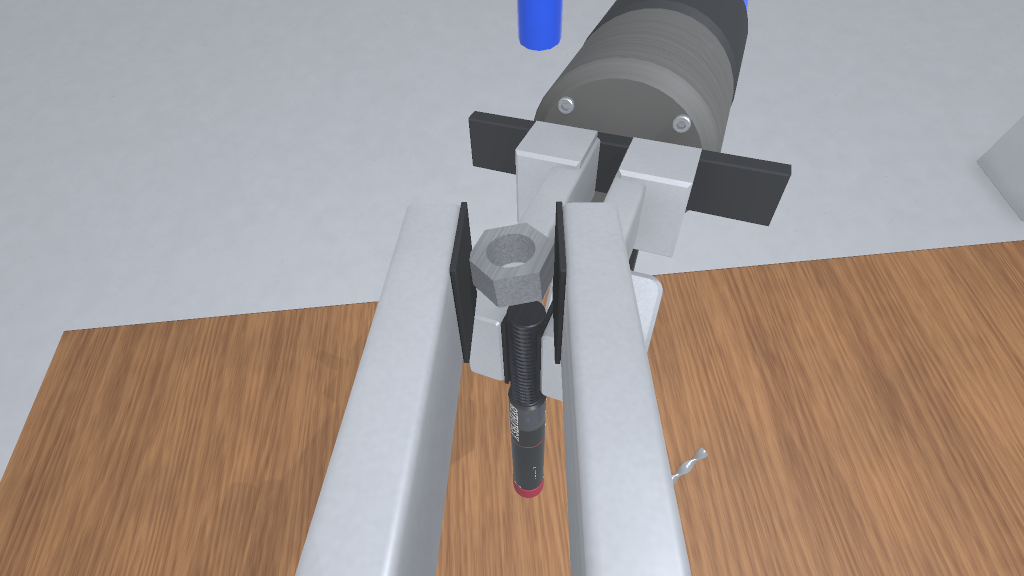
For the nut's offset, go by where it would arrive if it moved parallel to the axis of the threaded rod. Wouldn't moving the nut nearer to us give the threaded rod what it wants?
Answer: No
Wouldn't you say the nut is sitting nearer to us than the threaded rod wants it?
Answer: Yes
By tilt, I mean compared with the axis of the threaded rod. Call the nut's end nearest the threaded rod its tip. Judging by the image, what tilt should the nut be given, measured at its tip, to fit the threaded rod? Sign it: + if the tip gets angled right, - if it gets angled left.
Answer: -5°
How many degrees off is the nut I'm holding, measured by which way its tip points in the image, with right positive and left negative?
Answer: 5°
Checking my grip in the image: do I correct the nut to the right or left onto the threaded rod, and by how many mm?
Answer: Right, 1.9 mm
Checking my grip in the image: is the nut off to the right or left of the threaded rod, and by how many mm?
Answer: Left, 1.9 mm
